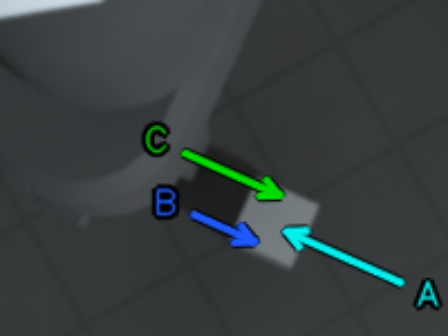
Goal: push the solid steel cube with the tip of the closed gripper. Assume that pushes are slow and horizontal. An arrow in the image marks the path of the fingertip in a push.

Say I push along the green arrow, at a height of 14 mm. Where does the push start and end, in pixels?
From (184, 153) to (279, 195)

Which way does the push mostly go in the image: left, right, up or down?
right

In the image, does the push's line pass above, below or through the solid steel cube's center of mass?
Above it

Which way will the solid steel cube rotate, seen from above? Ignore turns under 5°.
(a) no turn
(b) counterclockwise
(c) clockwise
c
